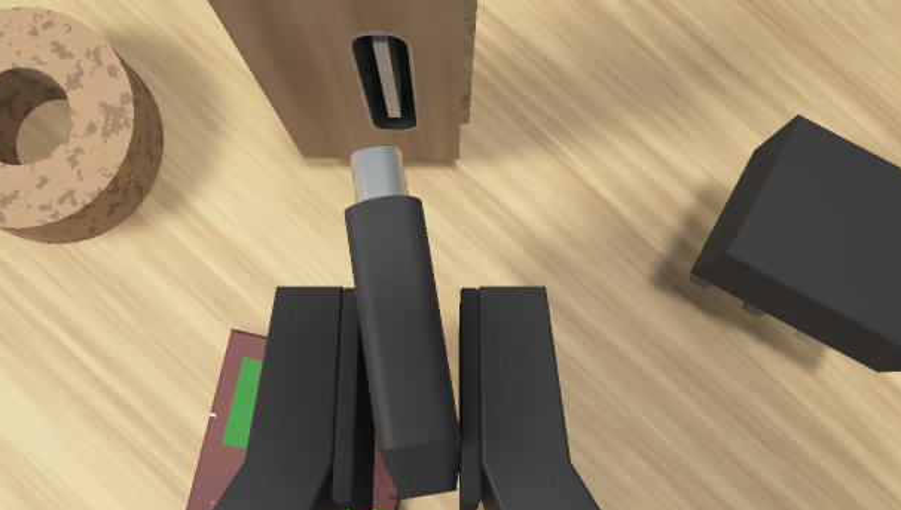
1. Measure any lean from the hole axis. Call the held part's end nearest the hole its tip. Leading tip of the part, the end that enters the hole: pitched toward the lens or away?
Away
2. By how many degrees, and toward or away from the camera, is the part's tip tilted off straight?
7 degrees, away from the camera.
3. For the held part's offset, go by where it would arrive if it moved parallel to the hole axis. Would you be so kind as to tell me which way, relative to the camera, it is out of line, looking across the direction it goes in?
Toward the camera
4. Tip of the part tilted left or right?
Left
